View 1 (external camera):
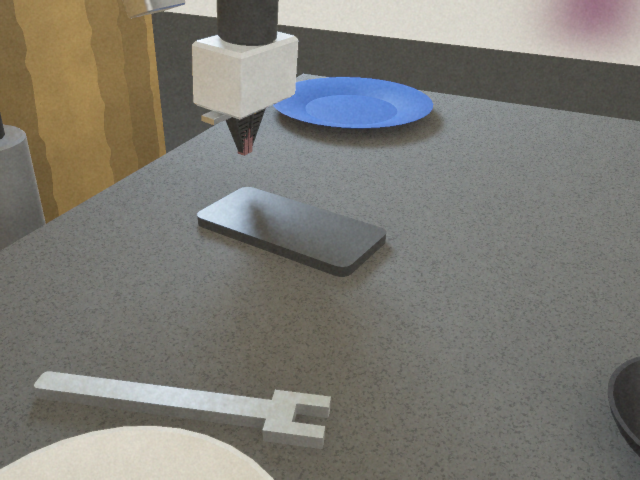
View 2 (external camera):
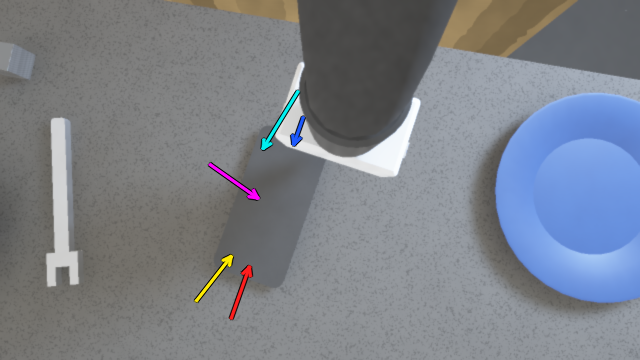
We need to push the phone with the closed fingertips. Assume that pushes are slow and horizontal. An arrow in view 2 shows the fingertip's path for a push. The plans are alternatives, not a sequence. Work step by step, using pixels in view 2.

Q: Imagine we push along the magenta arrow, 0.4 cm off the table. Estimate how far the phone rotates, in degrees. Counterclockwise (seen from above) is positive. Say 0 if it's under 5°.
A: Center of mass: (272, 205)
Path: (210, 164) to (257, 198)
Looking along the push, its line passes 0.2 cm right of the center of mass.
That leaves almost no lever to turn it.
Answer: 0

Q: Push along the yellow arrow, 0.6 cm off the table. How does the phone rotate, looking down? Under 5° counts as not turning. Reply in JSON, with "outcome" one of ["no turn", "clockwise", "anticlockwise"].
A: Center of mass: (272, 205)
Path: (196, 300) to (231, 256)
Looking along the push, its line passes 0.1 cm left of the center of mass.
That leaves almost no lever to turn it.
Answer: {"outcome": "no turn"}

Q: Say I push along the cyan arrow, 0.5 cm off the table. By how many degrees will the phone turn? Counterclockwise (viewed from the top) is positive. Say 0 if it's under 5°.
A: Center of mass: (272, 205)
Path: (297, 91) to (263, 148)
Looking along the push, its line passes 4.1 cm right of the center of mass.
Pushing on the right turns it counterclockwise.
Answer: 8
